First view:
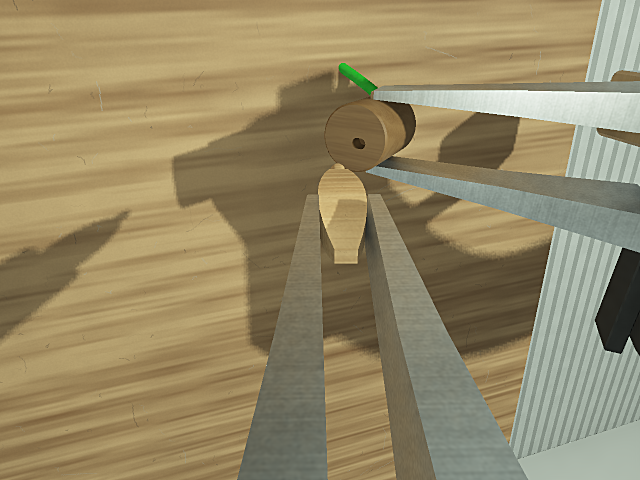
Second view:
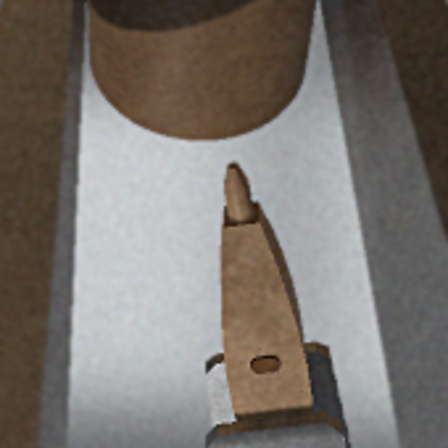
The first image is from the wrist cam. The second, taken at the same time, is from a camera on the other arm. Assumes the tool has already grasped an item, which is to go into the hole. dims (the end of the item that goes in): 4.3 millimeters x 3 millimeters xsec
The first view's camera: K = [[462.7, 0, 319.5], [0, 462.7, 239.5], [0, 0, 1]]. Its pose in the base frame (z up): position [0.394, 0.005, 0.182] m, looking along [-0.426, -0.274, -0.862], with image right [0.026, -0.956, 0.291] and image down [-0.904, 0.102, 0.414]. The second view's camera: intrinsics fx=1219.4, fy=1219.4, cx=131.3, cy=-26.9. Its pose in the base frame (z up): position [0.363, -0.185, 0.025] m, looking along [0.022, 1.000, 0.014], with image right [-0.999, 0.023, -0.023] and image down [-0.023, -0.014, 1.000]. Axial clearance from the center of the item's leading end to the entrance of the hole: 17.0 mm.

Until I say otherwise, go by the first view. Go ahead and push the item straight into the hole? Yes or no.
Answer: No. Tilt the item's rear end 25° up in the image and 19° away from the camera, pivoting on its tip. Move the item 3.1 mm up in the image and 1.4 mm toward the camera. Then slide it straight in.

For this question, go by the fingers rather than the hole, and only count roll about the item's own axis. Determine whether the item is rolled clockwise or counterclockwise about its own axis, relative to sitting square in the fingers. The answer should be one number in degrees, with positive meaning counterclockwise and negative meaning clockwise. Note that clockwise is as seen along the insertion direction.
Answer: 0
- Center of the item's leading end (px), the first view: (337, 165)
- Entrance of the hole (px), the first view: (358, 143)
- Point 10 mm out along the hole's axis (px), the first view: (346, 149)
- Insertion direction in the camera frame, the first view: [0.47, -0.36, 0.80]
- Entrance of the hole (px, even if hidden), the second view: (211, 69)
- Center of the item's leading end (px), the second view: (232, 165)
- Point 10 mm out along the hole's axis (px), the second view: (206, 125)
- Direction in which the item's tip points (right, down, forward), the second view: [-0.18, -0.94, -0.27]
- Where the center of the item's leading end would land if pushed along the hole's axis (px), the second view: (242, 73)
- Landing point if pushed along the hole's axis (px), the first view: (359, 153)

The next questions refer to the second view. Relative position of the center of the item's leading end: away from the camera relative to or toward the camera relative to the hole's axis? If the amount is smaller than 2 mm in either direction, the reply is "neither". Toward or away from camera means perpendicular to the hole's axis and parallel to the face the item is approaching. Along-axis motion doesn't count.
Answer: neither
